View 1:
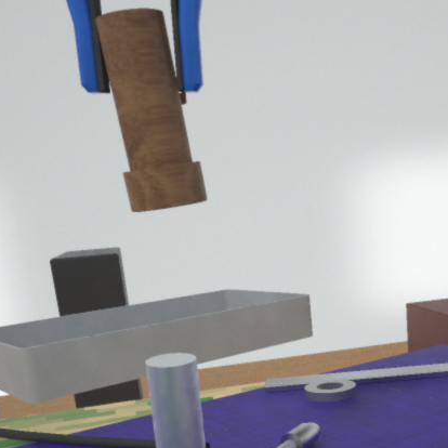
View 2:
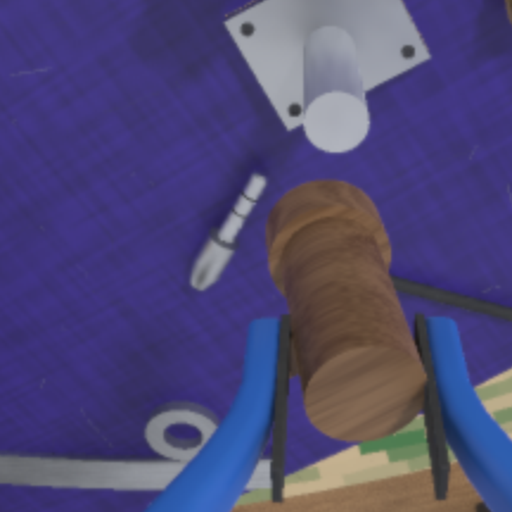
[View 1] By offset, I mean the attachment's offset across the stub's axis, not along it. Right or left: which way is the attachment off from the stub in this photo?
It's off to the right.
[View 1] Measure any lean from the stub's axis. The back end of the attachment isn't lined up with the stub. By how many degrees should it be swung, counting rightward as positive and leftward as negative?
+6°
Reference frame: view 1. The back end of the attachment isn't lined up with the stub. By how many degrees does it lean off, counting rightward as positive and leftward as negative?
-6°
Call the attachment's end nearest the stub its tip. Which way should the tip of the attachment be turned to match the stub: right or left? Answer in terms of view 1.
Left
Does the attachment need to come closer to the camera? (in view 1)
Yes.
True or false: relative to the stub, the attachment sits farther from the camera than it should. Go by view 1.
True
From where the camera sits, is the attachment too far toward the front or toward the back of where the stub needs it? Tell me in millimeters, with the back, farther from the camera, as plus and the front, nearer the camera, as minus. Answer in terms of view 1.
+3 mm
